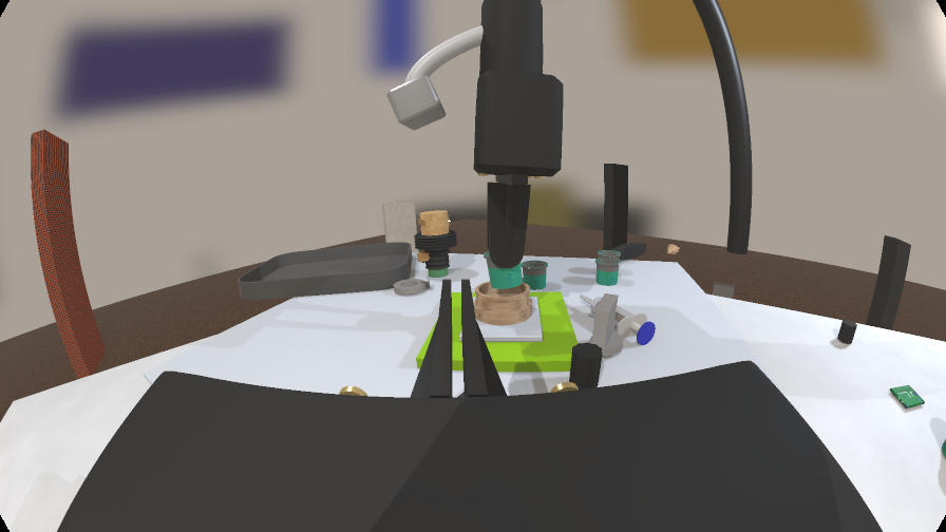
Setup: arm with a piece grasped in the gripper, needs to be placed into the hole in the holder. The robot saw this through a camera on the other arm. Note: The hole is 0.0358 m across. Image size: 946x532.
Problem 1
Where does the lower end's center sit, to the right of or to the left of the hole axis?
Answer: Right

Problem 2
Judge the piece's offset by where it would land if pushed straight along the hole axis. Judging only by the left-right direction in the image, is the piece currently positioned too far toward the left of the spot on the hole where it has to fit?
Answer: No

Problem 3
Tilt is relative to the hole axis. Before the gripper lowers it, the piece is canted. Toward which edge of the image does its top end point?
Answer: Left

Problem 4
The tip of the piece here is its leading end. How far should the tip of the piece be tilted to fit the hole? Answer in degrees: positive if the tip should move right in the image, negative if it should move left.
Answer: -6°

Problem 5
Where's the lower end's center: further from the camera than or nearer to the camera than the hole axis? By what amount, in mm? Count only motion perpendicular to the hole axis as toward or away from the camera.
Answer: Hard to tell from this view: probably between 2 mm nearer and 8 mm further. I'd look again from closer, or from another side.
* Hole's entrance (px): (502, 288)
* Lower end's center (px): (506, 283)
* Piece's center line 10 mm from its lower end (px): (504, 270)
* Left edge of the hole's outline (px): (478, 288)
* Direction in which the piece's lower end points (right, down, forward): [0.15, 0.96, 0.23]
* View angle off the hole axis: 71°
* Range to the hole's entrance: 24.8 cm
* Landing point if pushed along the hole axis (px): (506, 287)
